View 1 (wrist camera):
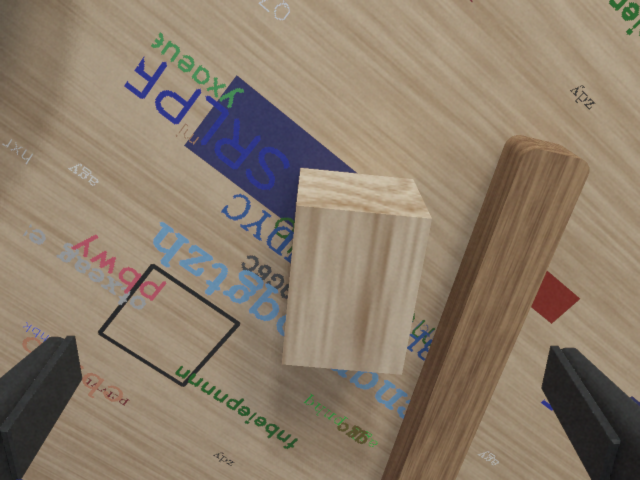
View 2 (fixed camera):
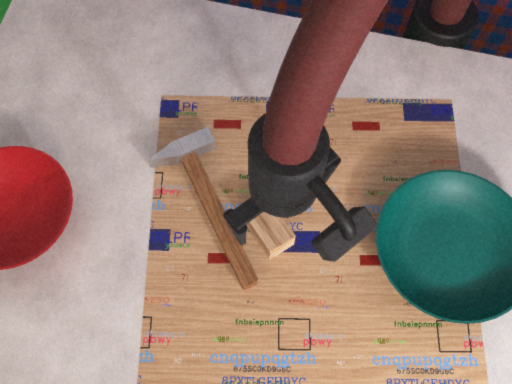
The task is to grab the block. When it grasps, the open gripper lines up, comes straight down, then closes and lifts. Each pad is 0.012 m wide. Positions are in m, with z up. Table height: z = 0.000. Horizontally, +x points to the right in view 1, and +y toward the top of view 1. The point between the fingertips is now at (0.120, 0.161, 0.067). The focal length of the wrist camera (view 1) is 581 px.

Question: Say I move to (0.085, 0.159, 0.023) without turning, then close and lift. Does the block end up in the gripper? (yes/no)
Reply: no
